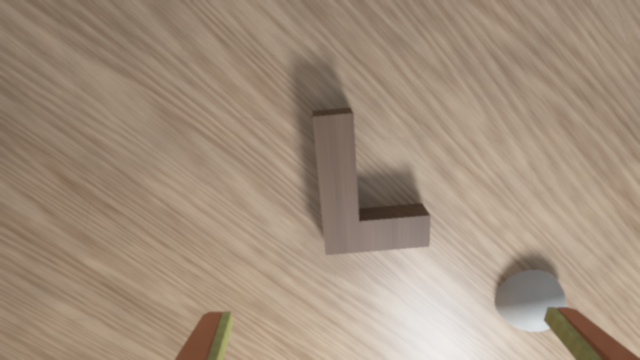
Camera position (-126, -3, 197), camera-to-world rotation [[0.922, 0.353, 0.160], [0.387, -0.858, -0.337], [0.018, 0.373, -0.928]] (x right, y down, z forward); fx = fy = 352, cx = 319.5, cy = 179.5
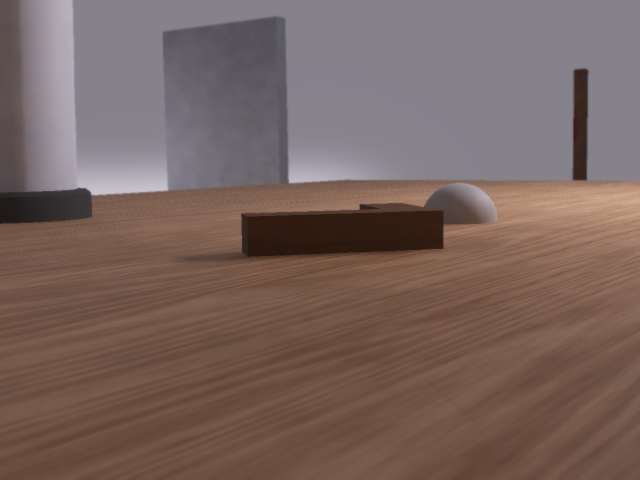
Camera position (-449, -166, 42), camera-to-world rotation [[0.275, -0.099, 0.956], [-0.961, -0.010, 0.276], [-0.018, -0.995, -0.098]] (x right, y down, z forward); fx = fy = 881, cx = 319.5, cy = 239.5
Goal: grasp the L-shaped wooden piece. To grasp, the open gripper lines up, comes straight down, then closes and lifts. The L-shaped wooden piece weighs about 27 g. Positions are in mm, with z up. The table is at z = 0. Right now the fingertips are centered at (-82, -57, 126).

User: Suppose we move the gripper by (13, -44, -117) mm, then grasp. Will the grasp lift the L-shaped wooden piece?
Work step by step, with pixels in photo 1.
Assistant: Open fingertips: (272, 235) and (403, 234)
Their height above the table: 9 mm
Way in: a finger hits the L-shaped wooden piece at (409, 238).
Answer: No.

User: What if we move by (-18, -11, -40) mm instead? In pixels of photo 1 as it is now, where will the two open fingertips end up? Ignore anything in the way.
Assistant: (198, 244) and (420, 242)

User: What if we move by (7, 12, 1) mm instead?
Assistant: (273, 292) and (600, 288)

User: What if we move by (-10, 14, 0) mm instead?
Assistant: (210, 261) and (546, 258)

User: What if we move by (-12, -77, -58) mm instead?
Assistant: (184, 337) and (353, 335)
